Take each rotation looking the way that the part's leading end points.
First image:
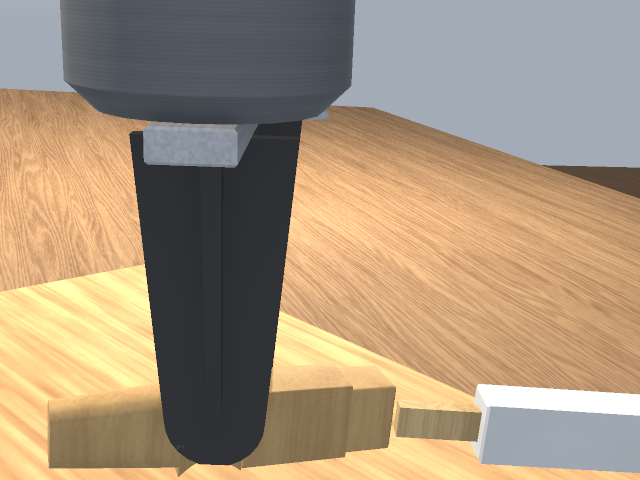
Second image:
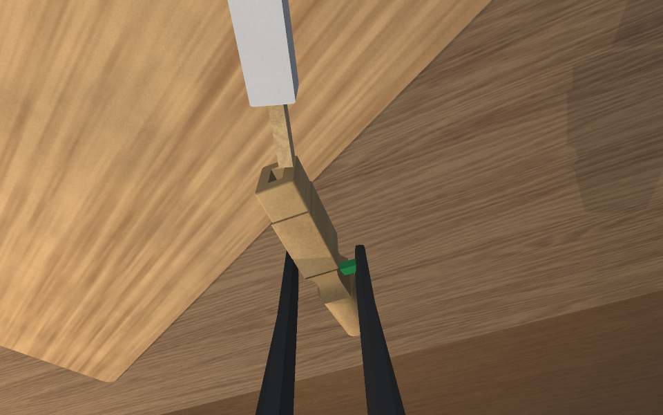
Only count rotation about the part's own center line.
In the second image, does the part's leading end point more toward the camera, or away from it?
toward
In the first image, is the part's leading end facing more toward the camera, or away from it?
away
